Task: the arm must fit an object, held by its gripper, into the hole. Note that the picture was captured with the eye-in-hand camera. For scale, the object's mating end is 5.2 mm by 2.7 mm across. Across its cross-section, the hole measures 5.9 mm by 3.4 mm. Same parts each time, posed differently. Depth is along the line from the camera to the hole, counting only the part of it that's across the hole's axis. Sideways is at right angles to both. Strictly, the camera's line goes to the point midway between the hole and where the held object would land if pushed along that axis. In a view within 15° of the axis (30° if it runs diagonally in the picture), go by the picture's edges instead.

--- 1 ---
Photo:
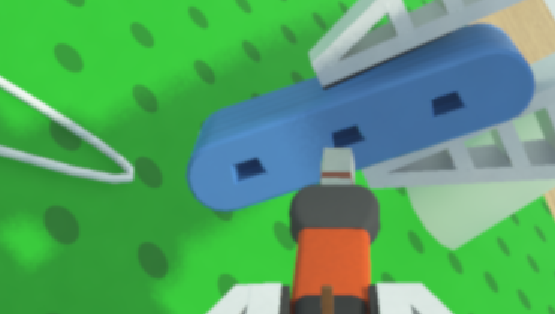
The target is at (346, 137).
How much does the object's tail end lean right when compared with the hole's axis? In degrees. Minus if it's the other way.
-2
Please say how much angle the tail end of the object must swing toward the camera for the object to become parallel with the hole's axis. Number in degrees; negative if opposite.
0
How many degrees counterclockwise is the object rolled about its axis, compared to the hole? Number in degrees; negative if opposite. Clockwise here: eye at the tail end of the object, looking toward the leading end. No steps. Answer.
-19
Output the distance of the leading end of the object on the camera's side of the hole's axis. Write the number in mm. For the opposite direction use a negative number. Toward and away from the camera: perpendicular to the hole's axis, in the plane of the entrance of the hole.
6.6
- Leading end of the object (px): (337, 155)
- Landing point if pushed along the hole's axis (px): (336, 103)
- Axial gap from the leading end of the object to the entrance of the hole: 22.5 mm

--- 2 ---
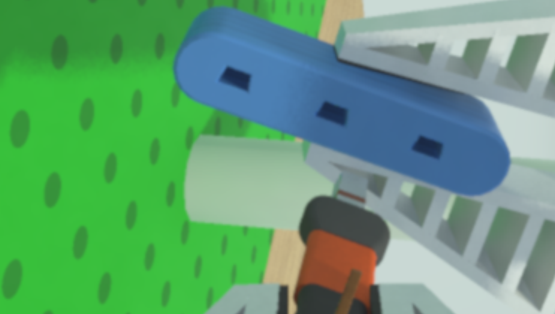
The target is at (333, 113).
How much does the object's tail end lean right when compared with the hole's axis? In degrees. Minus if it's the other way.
-5
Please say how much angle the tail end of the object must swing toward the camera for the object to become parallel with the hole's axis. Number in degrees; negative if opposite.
-8
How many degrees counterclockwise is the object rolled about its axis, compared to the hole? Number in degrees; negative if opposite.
2
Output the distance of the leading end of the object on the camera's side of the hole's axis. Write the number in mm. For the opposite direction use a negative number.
-0.5
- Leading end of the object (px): (352, 182)
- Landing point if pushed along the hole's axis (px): (348, 115)
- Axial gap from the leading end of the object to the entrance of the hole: 26.4 mm

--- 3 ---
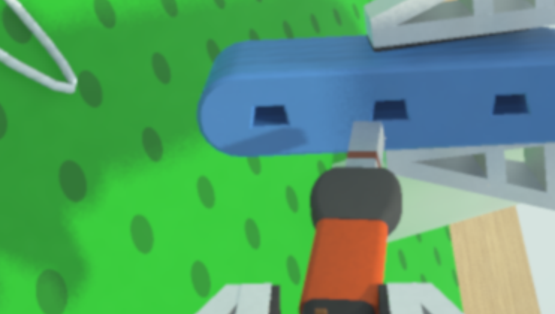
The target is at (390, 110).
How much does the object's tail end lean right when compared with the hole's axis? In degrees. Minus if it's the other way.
-8
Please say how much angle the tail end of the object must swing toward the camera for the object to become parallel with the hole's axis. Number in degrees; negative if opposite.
5
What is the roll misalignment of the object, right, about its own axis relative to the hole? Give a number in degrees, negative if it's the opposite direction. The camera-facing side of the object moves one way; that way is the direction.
0
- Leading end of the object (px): (367, 129)
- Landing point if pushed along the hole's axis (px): (366, 114)
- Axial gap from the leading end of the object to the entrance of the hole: 5.8 mm

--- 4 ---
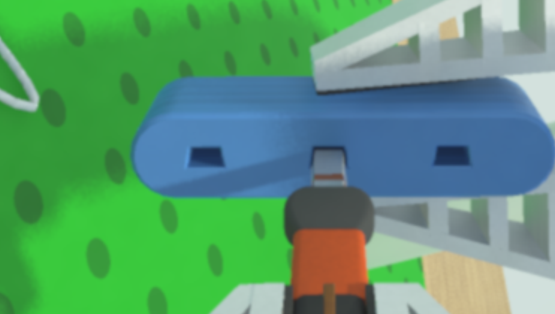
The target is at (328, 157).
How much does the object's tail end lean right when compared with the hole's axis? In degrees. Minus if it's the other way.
0
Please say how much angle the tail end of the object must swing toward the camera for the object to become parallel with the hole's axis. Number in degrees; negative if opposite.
0
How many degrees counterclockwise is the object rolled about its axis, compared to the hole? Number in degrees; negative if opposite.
0
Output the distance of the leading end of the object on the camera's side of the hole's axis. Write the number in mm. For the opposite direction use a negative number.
0.0
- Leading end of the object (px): (328, 157)
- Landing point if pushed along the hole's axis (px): (328, 157)
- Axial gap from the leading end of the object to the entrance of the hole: 0.2 mm

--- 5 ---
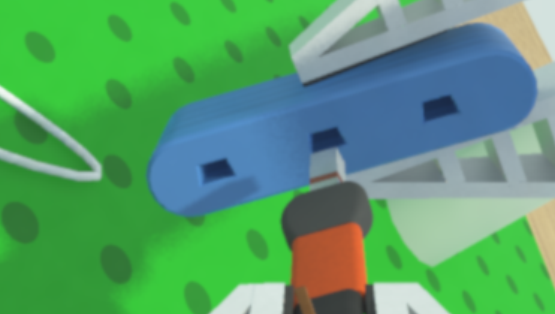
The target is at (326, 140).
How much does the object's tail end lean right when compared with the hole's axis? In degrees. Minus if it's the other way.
0
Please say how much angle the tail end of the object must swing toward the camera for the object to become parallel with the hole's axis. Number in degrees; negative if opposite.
0
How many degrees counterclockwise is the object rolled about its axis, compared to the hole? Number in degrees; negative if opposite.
0
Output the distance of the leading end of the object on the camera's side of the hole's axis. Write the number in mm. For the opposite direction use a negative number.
0.3
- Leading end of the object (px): (325, 158)
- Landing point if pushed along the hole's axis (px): (325, 138)
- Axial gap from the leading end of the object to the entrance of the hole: 7.8 mm

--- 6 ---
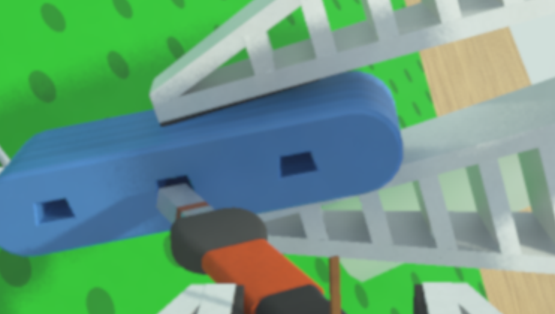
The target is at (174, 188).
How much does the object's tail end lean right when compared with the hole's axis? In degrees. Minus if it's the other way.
24
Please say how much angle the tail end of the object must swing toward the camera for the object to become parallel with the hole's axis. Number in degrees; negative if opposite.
-17
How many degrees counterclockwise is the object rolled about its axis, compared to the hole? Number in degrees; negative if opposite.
-11
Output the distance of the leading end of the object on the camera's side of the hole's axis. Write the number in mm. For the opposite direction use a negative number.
0.0
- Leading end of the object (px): (172, 194)
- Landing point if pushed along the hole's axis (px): (174, 188)
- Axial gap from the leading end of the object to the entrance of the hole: 2.0 mm

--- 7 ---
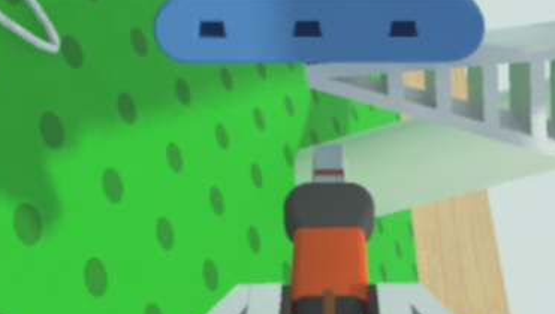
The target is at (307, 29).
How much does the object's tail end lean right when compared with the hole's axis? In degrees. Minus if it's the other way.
0
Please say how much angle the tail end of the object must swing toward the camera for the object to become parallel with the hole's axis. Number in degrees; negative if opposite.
1
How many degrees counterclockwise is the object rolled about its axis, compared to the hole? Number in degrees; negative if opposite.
0
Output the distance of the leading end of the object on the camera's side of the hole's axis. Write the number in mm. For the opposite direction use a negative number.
-7.7
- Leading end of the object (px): (329, 152)
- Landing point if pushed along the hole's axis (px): (328, 67)
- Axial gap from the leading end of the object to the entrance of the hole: 41.4 mm

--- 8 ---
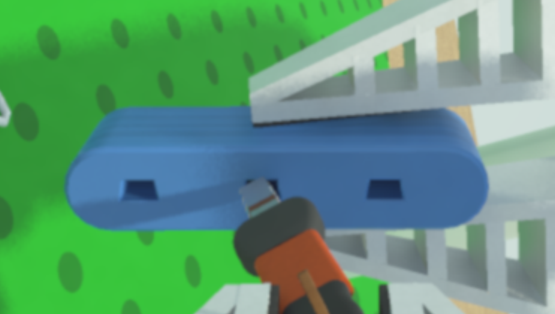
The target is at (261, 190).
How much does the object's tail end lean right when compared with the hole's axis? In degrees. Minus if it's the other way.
13
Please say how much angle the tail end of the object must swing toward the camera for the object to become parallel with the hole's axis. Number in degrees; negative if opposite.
-10
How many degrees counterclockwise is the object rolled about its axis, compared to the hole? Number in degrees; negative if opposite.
23
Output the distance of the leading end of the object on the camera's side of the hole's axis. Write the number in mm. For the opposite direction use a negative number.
0.4
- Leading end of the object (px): (254, 189)
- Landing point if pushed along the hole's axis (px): (255, 187)
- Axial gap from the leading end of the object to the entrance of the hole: 0.8 mm
